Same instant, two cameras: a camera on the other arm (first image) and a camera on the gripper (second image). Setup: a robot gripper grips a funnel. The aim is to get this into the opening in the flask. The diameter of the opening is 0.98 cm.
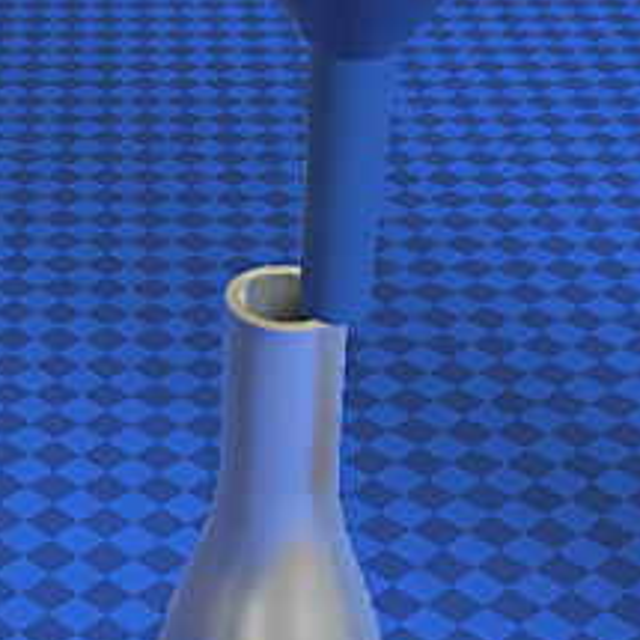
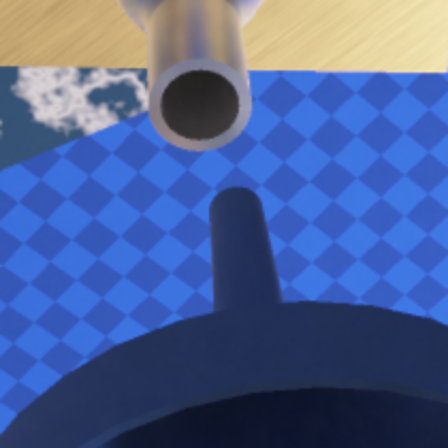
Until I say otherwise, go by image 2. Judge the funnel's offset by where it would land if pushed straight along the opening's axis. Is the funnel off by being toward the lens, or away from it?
Away from the lens, 11.7 mm.
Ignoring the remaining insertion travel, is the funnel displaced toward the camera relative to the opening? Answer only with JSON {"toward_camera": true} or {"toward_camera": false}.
{"toward_camera": false}
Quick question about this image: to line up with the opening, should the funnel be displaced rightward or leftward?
It should be displaced leftward.
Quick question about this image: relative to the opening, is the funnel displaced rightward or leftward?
It's displaced rightward.
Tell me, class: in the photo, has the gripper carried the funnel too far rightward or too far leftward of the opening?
It has carried it too far rightward.
